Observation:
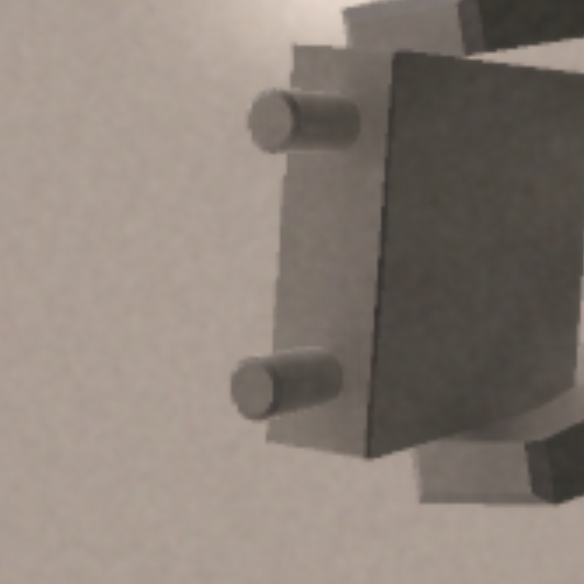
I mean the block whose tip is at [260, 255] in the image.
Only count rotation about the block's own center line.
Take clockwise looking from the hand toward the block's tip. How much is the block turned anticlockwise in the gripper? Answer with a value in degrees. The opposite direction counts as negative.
11
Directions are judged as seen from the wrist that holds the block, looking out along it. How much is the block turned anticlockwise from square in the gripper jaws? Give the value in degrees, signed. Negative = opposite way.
11
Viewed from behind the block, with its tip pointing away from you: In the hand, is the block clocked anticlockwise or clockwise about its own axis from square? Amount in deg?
anticlockwise, 11 deg
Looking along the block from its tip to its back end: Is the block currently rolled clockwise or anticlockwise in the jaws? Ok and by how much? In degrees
clockwise, 11 deg
